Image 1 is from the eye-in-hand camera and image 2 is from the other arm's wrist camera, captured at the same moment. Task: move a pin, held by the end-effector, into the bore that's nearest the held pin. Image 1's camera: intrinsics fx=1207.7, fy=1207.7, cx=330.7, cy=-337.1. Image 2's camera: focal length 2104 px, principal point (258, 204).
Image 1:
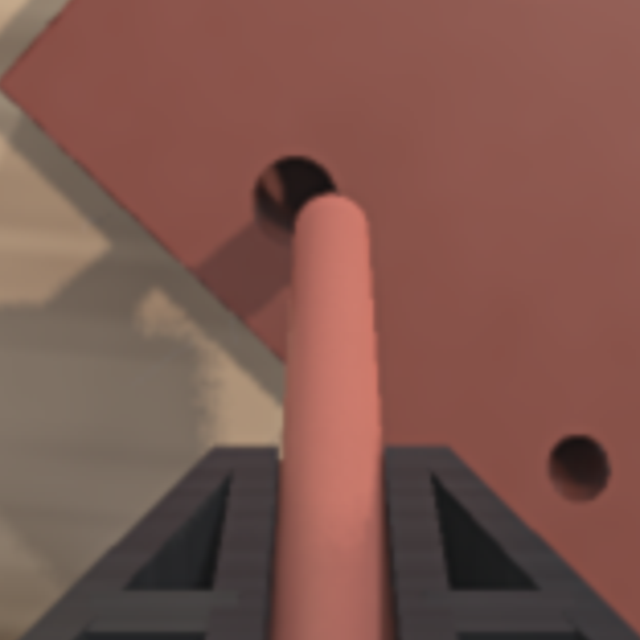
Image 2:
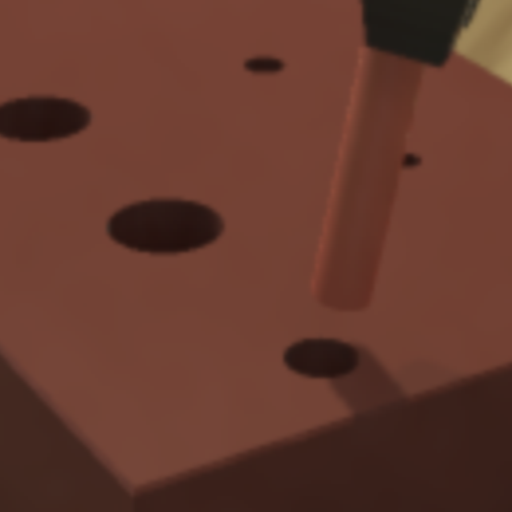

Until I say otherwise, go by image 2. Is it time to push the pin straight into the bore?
No. Tilt the pin's rear end 9.3 deg left, pivoting on its tip. Move the pin 2 mm left and 3 mm to the near side. Then slide it straight in.
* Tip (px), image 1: (331, 232)
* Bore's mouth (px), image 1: (295, 201)
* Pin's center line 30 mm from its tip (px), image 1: (331, 497)
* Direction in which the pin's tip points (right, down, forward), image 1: [0.00, 0.00, 1.00]
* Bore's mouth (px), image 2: (321, 357)
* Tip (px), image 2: (340, 294)
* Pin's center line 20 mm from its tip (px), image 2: (382, 105)
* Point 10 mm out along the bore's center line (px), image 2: (324, 263)
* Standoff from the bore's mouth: 5 mm
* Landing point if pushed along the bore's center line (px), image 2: (339, 343)
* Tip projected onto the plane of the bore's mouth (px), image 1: (331, 212)
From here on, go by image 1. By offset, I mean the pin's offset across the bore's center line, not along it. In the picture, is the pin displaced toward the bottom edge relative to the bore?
Yes
